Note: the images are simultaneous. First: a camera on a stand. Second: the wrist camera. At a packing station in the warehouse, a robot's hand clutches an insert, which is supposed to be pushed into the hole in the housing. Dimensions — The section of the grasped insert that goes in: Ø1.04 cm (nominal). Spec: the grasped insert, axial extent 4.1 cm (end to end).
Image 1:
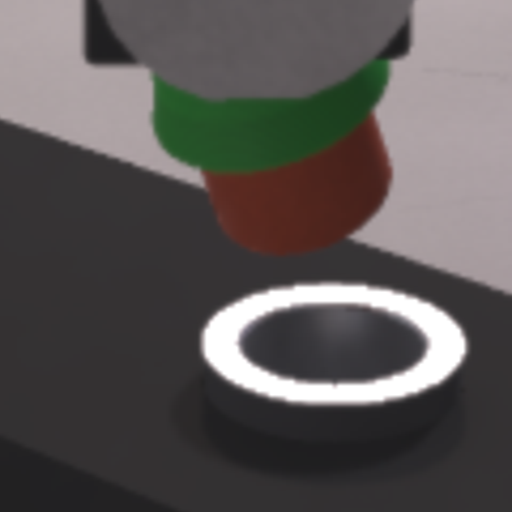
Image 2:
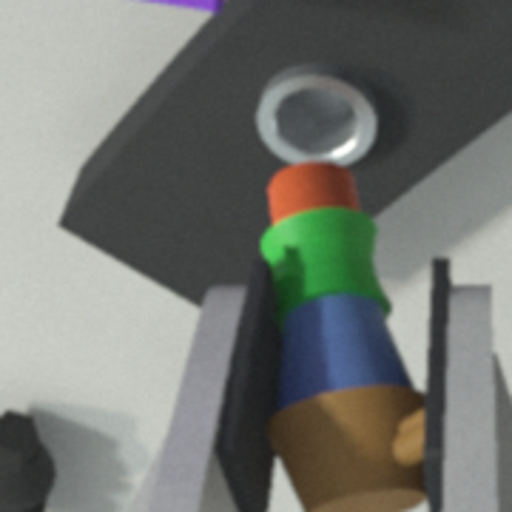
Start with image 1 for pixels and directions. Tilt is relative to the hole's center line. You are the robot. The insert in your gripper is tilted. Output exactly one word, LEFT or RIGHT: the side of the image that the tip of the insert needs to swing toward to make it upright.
LEFT
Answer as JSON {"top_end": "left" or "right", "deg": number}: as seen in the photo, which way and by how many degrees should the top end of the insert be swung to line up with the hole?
{"top_end": "right", "deg": 15}
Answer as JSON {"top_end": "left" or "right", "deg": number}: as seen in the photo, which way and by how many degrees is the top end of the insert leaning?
{"top_end": "left", "deg": 15}
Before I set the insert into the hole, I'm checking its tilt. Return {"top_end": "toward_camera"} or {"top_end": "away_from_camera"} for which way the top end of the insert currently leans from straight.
{"top_end": "toward_camera"}
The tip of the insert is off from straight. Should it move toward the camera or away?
toward
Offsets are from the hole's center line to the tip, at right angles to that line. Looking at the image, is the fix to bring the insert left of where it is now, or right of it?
The fix is to bring it right.
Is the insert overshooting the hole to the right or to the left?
left
